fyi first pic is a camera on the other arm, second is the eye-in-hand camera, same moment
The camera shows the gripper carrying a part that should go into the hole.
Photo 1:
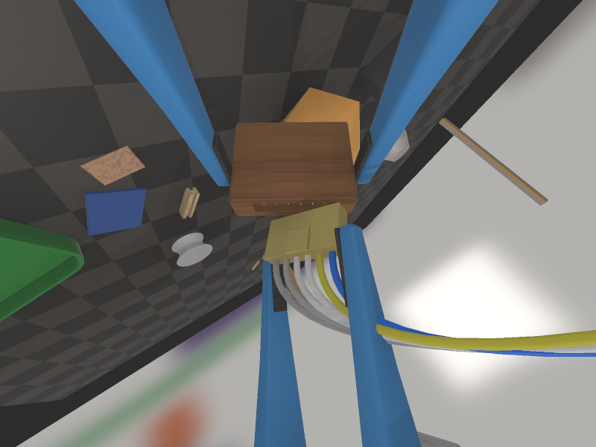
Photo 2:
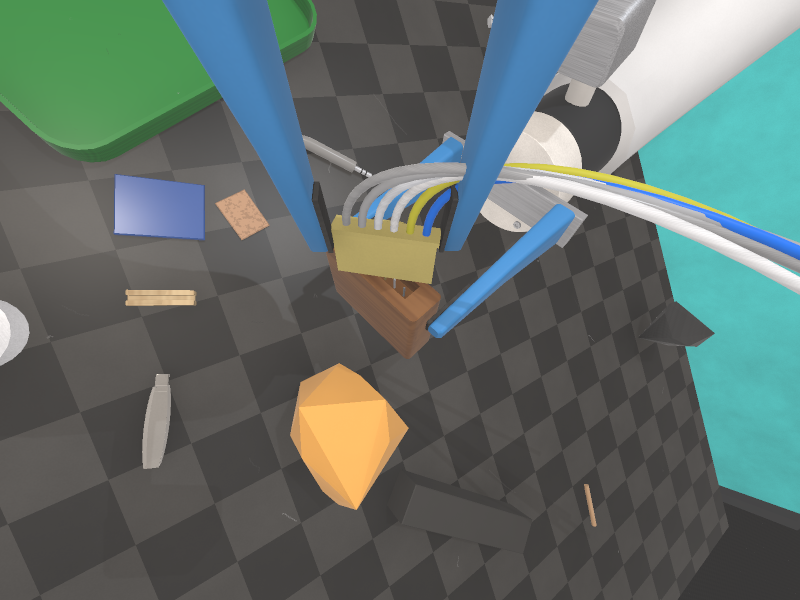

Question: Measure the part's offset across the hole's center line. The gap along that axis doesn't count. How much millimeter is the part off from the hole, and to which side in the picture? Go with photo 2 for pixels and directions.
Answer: 2 mm to the right
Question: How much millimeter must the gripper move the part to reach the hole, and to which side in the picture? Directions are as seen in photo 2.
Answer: 2 mm to the left
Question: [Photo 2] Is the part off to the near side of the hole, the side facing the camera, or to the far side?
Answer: near
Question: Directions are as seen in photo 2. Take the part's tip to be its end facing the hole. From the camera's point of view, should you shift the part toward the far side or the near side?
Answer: The far side
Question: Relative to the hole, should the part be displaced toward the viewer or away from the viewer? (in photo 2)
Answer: Away from the viewer
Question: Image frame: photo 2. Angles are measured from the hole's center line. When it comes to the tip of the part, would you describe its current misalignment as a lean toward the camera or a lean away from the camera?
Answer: Toward
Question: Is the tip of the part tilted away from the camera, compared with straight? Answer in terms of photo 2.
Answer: No
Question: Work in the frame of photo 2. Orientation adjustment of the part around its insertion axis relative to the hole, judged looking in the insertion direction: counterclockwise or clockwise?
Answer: clockwise
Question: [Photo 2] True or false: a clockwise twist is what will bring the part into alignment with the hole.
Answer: True
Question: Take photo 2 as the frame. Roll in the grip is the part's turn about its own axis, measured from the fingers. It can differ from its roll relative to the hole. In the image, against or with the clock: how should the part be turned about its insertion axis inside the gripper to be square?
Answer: against the clock
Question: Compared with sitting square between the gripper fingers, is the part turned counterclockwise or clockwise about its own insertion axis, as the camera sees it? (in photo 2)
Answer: Clockwise
